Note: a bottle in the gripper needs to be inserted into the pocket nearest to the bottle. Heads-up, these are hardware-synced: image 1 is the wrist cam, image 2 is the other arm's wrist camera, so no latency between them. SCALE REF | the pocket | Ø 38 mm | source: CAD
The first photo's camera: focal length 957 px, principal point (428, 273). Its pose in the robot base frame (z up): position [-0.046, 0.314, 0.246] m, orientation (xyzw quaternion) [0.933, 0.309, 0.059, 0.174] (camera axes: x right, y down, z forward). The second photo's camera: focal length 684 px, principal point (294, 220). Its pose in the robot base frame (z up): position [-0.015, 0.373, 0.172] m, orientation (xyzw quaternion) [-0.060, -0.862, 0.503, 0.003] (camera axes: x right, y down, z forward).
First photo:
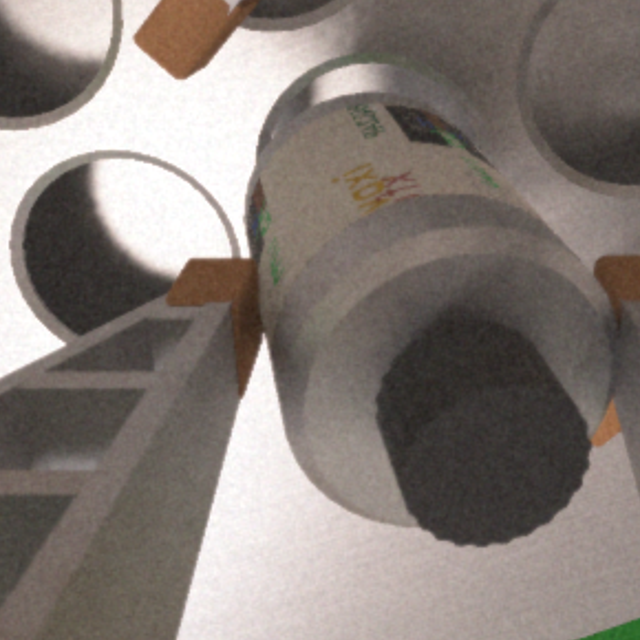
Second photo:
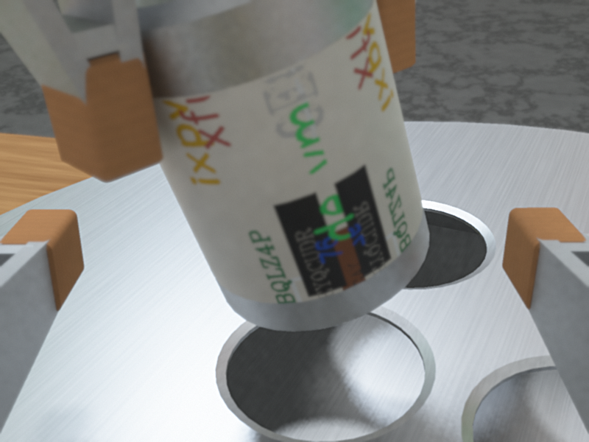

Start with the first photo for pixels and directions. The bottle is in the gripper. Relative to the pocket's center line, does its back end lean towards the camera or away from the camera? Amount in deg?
2° away
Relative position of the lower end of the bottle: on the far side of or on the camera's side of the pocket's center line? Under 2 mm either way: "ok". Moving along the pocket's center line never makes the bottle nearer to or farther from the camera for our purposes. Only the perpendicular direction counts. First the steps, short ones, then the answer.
The first photo: leading end at (365, 207), pocket at (374, 173)
The second photo: leading end at (325, 260), pocket at (324, 361)
Let g be the gap along the axis, d the offset away from the first photo's camera, and s the offset to the right in the first photo
s ≈ -0.5 mm
In the first photo it looks 5.2 mm out along the axis: 0.27 g + 0.96 d = 5.2
In the second photo it looks 17.1 mm out along the axis: 0.75 g + 0.56 d - 0.35 s = 17.1
Solving: g = 23.4 mm, d = -1.2 mm
=> ok
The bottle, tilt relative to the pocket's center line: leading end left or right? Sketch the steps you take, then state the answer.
Leading end at (365, 207)
50 mm back along its center line: (453, 380)
If it were straight, that would be at (336, 351)
The difference has a component of 121.4 px right
At about 9.57 px/mm, that's 121.4 / 9.57 = 12.7 mm
Its back end leans asin(12.7 / 50) = 15° that way, so its leading end points left
=> Left
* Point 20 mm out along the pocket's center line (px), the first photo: (368, 207)
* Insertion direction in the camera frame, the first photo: [0.00, -0.36, 0.93]
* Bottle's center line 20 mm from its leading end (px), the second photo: (291, 165)
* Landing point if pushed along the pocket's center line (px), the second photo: (329, 363)
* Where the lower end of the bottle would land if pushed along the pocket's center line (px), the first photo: (373, 167)
